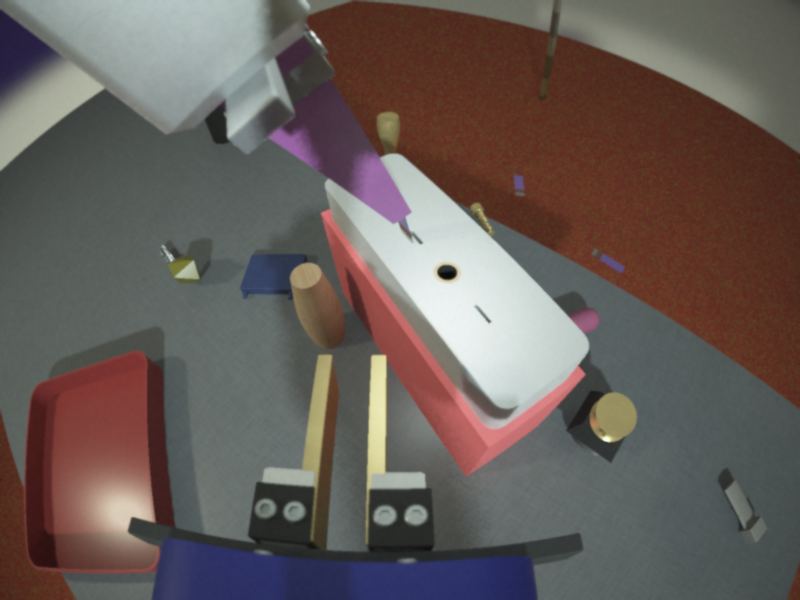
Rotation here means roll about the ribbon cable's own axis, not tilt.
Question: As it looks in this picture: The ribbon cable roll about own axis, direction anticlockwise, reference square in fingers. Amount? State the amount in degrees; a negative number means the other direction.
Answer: 12
